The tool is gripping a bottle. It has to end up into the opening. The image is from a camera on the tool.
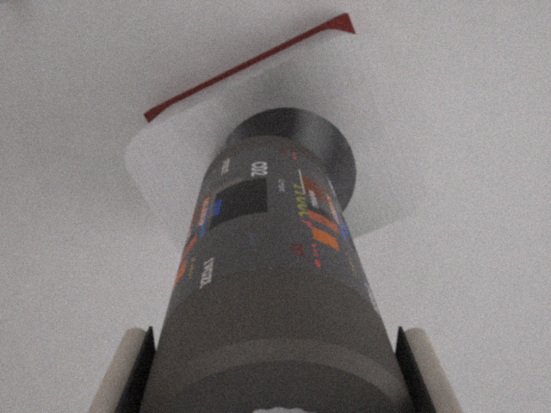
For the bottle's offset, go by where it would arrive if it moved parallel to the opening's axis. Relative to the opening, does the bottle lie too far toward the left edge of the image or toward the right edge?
It lies too far toward the left edge.
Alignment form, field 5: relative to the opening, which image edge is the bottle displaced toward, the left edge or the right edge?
Left edge
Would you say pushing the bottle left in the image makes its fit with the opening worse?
Yes
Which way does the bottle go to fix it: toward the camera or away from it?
Toward the camera, 4.5 mm.
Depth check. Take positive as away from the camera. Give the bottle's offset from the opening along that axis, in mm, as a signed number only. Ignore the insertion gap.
+4.5
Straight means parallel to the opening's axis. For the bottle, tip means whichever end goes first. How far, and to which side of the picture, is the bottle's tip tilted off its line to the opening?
2° to the left
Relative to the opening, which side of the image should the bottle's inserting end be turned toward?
Right
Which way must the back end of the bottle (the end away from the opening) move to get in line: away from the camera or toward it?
Toward it
